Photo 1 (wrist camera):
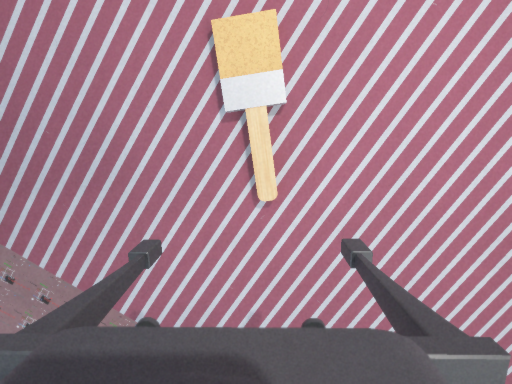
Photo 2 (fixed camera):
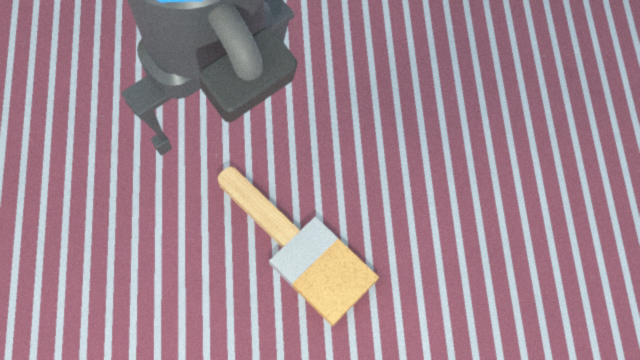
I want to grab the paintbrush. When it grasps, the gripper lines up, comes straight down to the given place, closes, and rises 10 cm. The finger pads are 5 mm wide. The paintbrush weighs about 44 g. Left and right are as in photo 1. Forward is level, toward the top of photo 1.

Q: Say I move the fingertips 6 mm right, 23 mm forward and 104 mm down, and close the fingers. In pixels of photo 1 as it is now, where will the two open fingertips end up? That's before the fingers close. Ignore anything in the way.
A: (212, 172) and (315, 171)

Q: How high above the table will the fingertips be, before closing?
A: 21 mm

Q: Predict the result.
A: The fingers miss it, and close on air.
